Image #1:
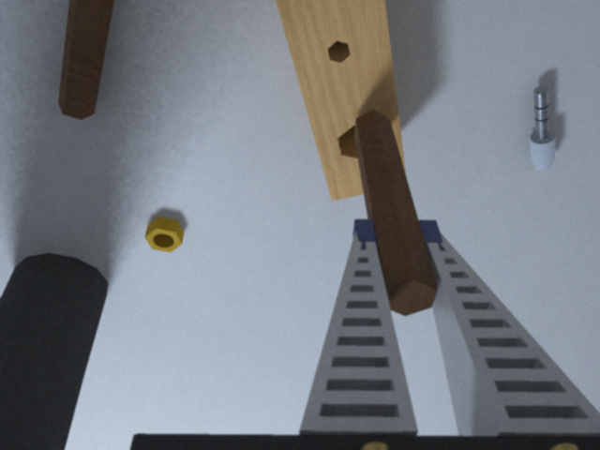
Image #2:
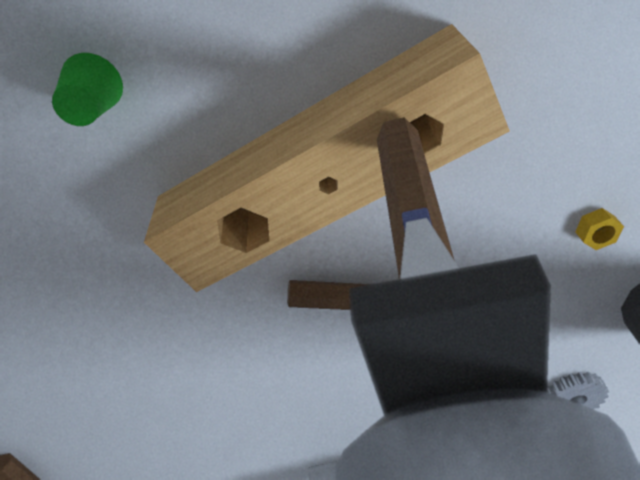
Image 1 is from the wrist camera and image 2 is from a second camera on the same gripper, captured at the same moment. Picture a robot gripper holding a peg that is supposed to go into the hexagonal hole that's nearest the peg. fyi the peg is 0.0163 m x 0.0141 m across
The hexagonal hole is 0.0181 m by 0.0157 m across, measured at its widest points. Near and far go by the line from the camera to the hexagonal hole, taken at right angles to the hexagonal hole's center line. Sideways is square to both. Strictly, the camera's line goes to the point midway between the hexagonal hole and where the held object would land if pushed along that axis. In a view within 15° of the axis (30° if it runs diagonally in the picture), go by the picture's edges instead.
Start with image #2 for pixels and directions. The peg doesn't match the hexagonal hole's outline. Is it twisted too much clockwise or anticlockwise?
clockwise
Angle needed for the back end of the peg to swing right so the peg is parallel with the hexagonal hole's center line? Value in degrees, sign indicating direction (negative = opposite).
5
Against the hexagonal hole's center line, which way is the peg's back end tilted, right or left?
Left
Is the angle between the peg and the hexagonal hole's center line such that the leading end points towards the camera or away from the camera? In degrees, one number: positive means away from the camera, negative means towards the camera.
-1
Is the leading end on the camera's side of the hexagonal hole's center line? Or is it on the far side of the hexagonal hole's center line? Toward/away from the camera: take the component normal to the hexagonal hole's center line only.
Camera's side
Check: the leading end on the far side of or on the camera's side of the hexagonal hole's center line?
Camera's side
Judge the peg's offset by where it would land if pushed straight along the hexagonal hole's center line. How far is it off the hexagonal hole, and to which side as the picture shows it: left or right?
9 mm to the left
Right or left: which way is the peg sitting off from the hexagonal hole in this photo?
left
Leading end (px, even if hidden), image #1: (371, 126)
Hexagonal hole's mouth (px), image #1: (357, 142)
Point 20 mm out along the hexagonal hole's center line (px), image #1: (363, 172)
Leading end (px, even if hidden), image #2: (396, 134)
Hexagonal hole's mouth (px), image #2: (422, 135)
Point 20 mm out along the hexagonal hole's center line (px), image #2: (434, 159)
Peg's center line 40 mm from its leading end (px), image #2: (410, 195)
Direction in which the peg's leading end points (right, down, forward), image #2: [0.00, -0.66, 0.75]
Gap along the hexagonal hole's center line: 2 mm
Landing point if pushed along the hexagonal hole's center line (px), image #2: (395, 131)
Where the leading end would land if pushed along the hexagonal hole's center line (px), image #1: (370, 123)
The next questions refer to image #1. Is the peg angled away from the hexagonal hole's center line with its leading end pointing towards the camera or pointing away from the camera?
Away
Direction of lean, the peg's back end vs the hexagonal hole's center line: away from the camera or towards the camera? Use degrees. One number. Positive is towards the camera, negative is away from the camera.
5
